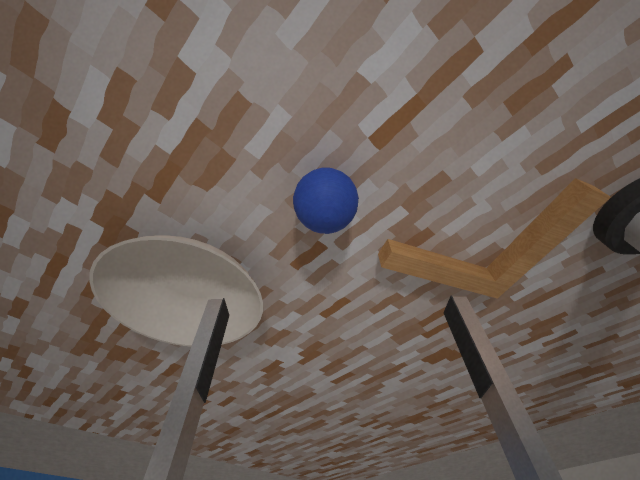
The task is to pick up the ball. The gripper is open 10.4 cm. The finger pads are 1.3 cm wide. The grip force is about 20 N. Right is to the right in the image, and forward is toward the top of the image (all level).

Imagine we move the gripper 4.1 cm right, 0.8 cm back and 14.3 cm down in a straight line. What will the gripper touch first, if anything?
The ball
